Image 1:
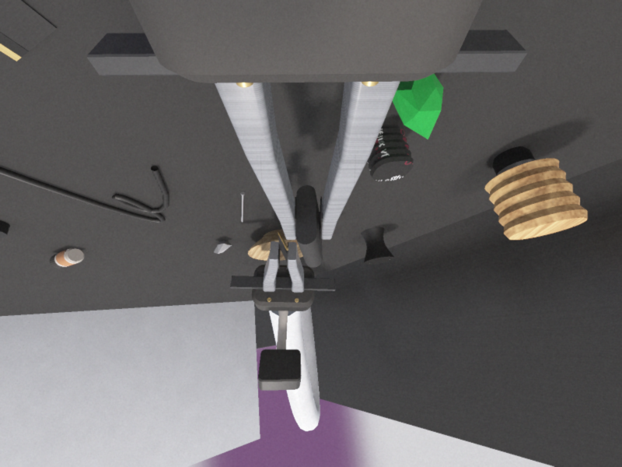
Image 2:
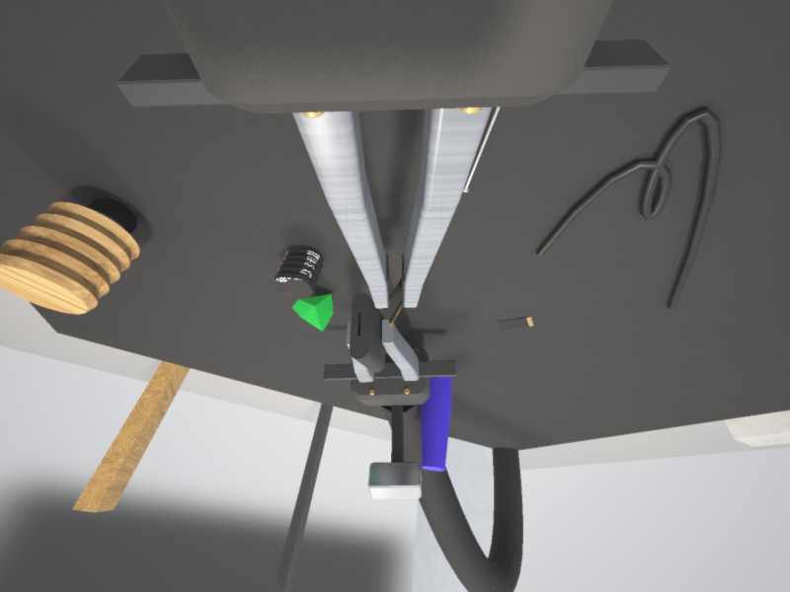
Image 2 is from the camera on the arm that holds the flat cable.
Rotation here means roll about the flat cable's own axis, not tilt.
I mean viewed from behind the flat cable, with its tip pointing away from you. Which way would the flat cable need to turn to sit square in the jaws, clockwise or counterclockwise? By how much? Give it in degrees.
28° counterclockwise

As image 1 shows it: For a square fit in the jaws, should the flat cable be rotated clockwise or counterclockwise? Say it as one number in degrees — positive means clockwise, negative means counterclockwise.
28

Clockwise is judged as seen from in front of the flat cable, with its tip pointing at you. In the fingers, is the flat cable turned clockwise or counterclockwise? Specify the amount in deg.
28° counterclockwise

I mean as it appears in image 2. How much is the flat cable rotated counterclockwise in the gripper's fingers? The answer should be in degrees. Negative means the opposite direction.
-28

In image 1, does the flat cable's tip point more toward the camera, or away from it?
toward
